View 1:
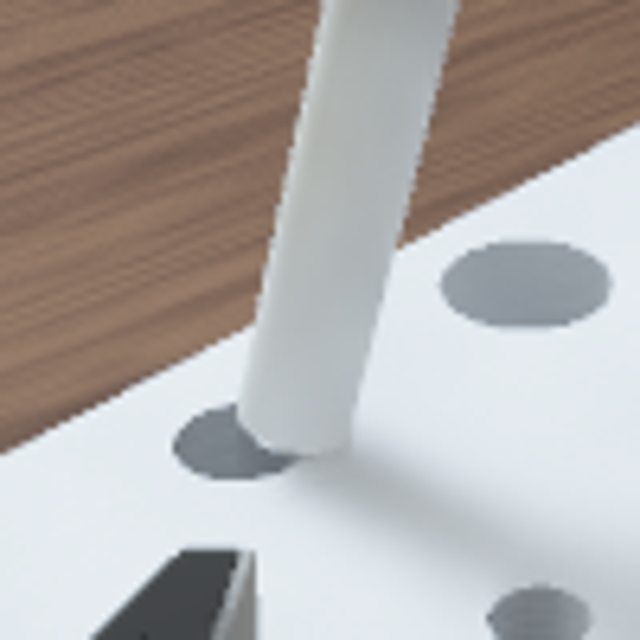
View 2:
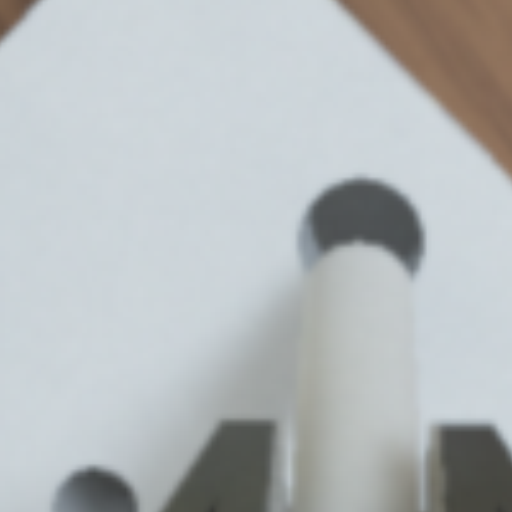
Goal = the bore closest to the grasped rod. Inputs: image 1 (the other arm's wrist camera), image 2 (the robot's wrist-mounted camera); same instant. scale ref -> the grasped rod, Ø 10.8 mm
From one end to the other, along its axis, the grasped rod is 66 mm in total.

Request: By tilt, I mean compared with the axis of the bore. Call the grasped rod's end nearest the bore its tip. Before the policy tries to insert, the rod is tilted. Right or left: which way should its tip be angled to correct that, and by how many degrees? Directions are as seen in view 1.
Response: Right, 15 degrees

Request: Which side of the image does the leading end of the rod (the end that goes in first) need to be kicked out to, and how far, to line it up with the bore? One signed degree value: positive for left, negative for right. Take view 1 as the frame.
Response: -15°

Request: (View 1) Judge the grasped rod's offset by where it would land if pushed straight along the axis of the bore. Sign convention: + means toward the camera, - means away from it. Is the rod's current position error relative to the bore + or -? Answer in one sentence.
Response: The error is +.

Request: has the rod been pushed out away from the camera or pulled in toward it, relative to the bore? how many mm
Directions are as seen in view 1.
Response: pulled in toward the camera, 0.8 mm

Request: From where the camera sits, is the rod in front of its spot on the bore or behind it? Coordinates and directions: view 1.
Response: in front

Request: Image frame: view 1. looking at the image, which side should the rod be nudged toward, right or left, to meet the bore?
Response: left

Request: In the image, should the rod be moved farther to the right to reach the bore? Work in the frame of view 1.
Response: No
